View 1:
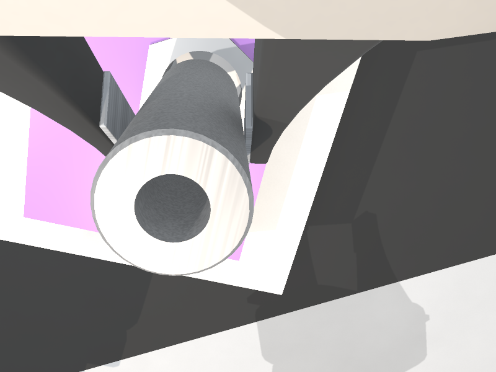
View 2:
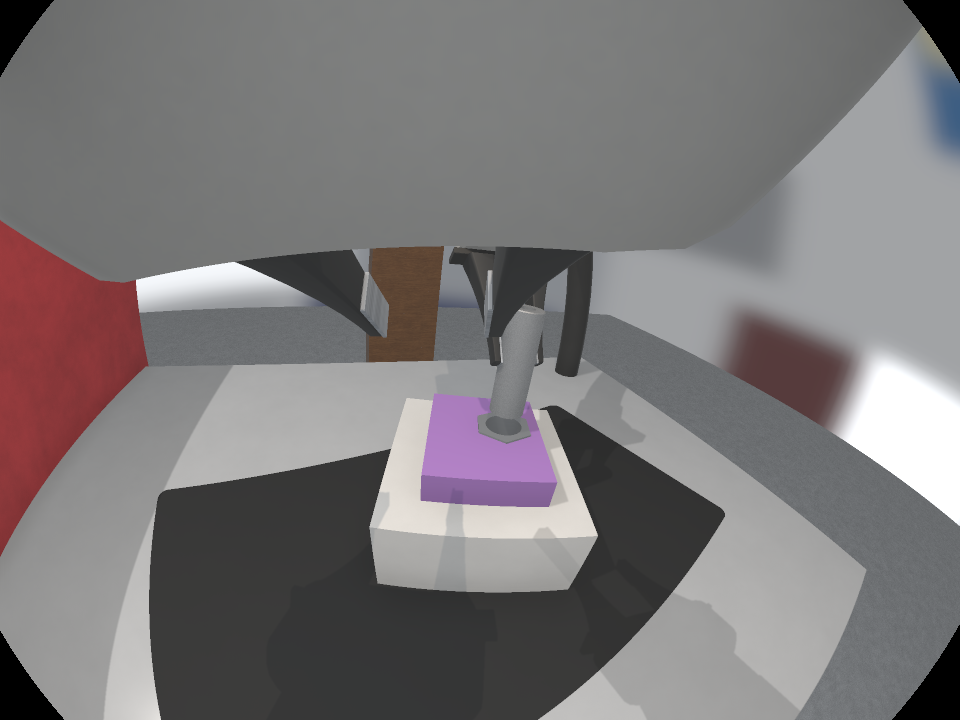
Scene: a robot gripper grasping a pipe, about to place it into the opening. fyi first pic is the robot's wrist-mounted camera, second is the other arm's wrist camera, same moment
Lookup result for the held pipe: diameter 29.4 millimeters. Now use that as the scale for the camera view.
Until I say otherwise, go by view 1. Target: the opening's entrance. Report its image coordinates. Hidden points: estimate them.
[201, 93]
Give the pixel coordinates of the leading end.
[197, 100]
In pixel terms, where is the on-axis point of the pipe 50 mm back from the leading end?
[188, 142]
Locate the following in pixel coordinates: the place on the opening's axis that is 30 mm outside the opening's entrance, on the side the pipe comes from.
[194, 111]
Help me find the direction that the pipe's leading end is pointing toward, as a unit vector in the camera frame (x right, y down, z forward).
[-0.05, -0.39, 0.92]
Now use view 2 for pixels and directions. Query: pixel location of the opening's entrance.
[503, 425]
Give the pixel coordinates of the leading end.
[506, 410]
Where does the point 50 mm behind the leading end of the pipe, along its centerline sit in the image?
[517, 356]
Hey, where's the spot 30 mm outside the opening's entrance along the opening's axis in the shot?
[509, 395]
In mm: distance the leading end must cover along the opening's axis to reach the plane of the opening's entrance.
15.1 mm
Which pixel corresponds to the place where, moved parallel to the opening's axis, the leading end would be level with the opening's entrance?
[503, 425]
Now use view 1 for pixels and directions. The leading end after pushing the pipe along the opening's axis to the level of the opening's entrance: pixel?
[201, 92]
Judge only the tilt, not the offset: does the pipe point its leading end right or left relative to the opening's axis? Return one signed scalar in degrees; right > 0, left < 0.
-2
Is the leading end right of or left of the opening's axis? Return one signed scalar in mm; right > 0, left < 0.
0.0
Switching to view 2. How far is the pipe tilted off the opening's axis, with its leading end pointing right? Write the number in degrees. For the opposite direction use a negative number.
-2
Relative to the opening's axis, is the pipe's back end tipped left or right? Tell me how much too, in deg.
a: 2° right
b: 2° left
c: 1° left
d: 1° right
a
